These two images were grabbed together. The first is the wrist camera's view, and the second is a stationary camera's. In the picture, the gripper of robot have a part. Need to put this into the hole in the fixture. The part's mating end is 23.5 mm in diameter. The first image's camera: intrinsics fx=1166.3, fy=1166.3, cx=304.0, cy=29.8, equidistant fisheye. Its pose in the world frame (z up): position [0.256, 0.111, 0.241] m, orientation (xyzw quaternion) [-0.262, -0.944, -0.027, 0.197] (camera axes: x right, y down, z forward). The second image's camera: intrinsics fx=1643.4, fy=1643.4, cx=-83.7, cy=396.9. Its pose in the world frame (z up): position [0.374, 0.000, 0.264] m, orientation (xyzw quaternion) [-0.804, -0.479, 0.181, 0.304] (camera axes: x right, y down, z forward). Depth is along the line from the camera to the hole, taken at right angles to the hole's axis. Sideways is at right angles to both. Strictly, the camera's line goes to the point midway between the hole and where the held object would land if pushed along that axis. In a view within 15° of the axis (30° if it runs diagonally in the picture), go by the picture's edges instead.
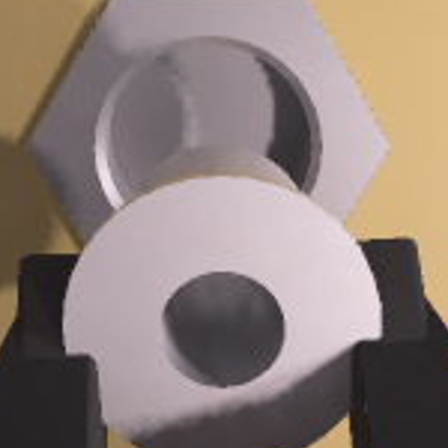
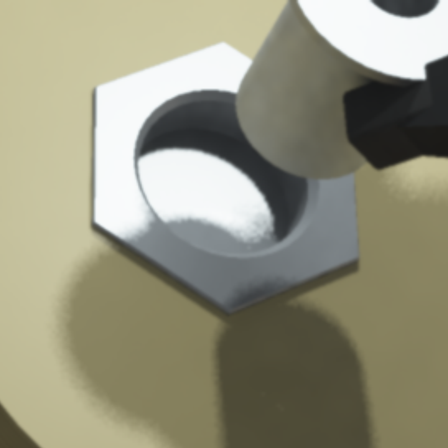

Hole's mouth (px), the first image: (208, 148)
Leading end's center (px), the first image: (217, 234)
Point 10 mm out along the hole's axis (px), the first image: (209, 166)
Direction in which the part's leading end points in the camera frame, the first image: [-0.09, -0.12, 0.99]
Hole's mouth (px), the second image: (226, 171)
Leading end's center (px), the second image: (308, 113)
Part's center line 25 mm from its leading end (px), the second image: (374, 17)
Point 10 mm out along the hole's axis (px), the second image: (248, 139)
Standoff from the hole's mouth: 17.6 mm
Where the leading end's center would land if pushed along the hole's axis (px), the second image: (267, 172)
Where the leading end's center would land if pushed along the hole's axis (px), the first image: (215, 197)
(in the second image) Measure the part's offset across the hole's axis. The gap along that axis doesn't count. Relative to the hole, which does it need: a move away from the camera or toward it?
toward
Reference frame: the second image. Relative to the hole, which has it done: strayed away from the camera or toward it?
away
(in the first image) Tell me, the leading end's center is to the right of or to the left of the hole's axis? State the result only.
Right
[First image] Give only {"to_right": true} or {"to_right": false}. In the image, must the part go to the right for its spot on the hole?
{"to_right": false}
